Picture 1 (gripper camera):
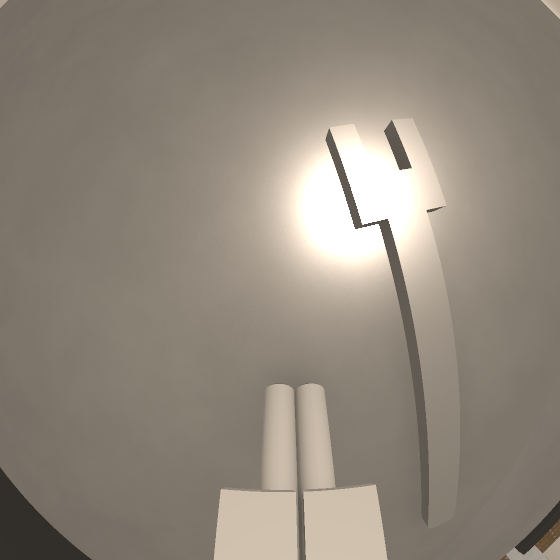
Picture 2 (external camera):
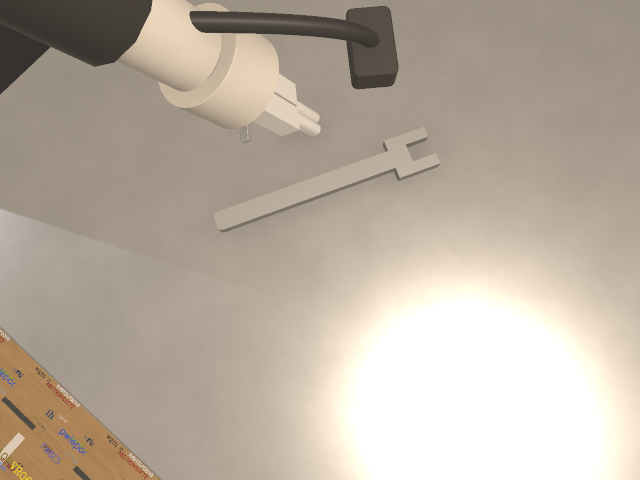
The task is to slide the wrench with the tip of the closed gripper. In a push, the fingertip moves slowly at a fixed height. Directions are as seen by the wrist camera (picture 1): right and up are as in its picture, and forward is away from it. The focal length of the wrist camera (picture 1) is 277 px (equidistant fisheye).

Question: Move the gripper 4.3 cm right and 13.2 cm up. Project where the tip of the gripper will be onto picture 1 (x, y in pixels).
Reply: (381, 101)

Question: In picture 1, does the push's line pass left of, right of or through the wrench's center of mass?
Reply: Left of it

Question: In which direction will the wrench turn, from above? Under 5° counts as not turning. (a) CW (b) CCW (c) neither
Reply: a

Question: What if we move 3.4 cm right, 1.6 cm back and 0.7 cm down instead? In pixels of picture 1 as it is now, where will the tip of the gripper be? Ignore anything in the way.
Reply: (384, 420)

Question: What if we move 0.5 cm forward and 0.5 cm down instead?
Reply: (293, 398)

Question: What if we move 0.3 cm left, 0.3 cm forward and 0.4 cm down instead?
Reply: (287, 398)

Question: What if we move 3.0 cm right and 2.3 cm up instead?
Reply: (368, 336)
